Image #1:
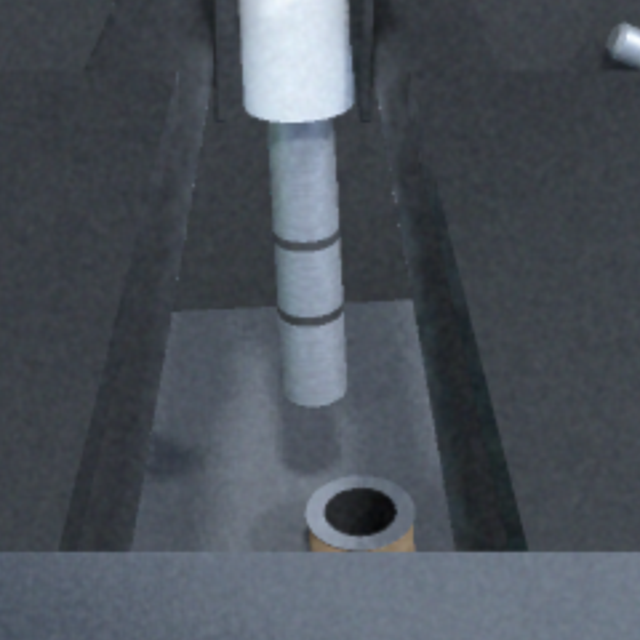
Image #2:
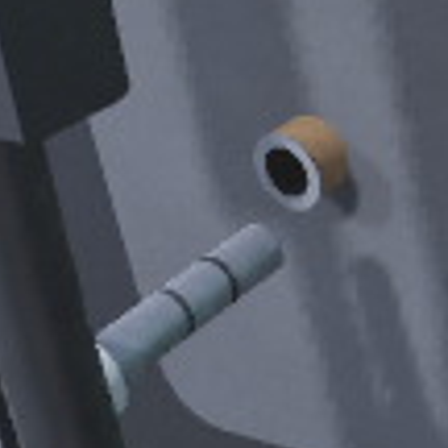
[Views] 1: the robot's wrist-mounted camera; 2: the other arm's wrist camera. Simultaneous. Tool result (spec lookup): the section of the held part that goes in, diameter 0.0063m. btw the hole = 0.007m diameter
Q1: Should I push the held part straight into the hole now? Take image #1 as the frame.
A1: No. Shift the held part 4 mm to the right and 4 mm nearer to the camera. Then slide it straight in.

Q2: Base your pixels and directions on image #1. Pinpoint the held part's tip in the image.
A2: [315, 396]

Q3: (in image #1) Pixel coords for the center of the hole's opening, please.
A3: [360, 511]

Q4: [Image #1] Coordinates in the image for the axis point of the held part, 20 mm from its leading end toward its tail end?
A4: [304, 202]

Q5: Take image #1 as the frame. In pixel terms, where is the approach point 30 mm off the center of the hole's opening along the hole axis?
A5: [345, 212]

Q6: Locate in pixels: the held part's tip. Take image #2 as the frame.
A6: [268, 243]

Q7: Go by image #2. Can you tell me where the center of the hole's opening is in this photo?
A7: [286, 172]

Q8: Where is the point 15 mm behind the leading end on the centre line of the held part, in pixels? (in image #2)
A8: [183, 306]

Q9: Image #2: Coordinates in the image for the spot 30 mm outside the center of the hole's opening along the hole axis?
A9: [115, 292]

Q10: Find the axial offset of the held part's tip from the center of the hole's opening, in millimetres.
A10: 9

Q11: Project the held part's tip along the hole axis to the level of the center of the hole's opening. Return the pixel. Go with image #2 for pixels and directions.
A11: [317, 208]

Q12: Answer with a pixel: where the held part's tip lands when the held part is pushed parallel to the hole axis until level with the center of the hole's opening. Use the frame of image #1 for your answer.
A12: [320, 482]
